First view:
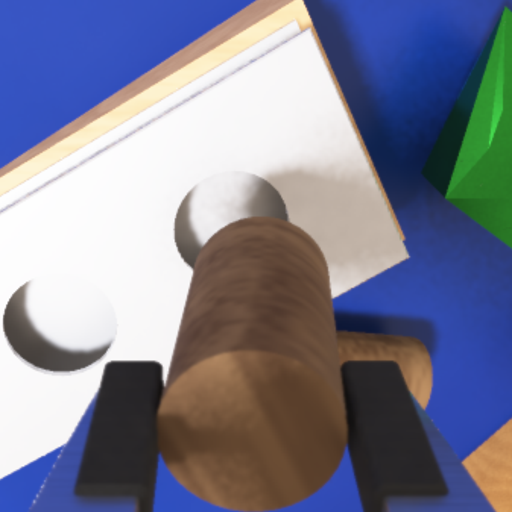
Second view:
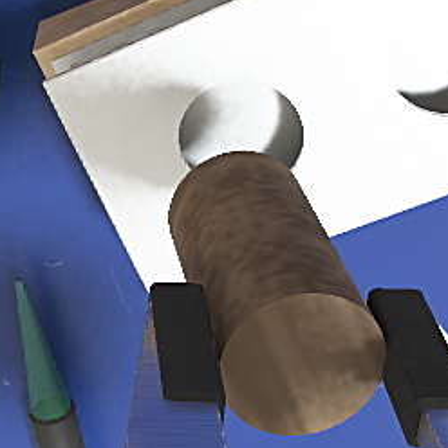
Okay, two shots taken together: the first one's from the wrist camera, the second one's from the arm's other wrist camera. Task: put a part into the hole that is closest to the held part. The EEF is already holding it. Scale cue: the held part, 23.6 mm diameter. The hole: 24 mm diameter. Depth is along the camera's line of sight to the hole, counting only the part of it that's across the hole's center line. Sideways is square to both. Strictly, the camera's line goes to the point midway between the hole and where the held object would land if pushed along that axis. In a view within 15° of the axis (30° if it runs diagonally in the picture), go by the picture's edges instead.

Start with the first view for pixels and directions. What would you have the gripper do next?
Tilt the part's tail end 11 degrees to the right and 5 degrees away from the viewer, pivoting on its tip. Move the part 1 mm to the left and 1 mm away from the viewer. Then guide it straight in.
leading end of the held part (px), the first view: (260, 282)
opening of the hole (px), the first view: (231, 229)
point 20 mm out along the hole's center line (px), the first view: (248, 264)
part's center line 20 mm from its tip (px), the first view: (257, 332)
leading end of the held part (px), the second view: (236, 213)
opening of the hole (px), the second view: (240, 139)
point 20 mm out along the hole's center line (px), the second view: (239, 180)
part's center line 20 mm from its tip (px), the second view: (259, 268)
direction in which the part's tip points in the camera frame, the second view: [-0.05, -0.50, 0.87]
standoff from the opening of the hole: 32 mm
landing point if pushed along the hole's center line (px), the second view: (238, 144)
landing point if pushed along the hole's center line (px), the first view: (233, 224)
